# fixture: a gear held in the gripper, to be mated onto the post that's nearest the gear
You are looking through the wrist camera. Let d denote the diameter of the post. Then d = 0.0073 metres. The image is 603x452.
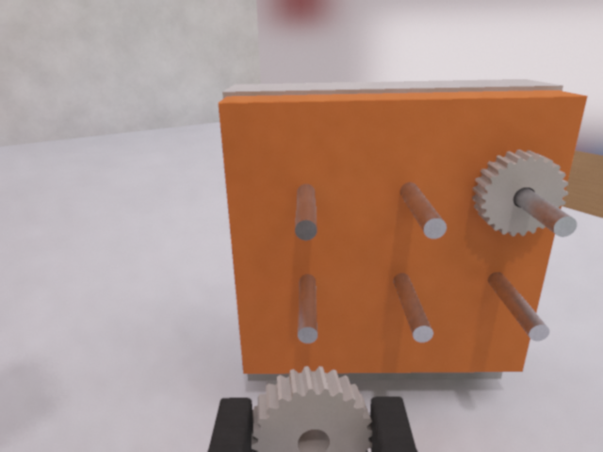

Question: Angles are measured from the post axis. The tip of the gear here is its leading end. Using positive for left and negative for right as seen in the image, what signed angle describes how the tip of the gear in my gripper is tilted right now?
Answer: 6°

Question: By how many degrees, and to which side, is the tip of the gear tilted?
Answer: 6° to the left

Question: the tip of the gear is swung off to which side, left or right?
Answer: left

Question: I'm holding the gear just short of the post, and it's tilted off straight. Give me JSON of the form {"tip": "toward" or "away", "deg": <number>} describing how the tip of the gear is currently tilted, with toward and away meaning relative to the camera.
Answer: {"tip": "away", "deg": 9}

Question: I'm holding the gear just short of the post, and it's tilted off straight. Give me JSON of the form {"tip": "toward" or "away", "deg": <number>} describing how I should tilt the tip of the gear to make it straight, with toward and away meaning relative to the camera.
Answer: {"tip": "toward", "deg": 9}
